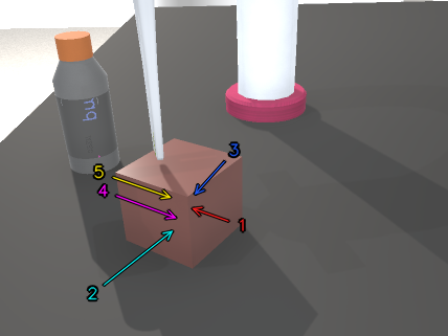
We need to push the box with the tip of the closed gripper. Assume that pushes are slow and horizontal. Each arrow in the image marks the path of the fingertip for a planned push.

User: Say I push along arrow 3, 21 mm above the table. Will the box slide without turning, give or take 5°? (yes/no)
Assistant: yes
